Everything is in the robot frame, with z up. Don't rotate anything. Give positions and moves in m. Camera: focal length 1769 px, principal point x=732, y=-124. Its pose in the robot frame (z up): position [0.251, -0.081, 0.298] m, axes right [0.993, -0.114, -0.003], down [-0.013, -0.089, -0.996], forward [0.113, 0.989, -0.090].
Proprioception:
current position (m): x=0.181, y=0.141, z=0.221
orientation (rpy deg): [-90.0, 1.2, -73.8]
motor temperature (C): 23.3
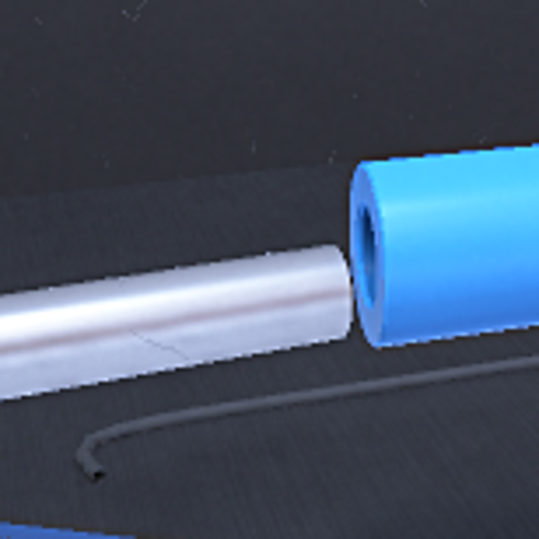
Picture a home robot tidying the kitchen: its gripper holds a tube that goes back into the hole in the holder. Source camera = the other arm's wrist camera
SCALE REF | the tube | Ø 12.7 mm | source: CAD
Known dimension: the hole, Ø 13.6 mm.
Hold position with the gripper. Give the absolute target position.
x=0.181, y=0.141, z=0.221
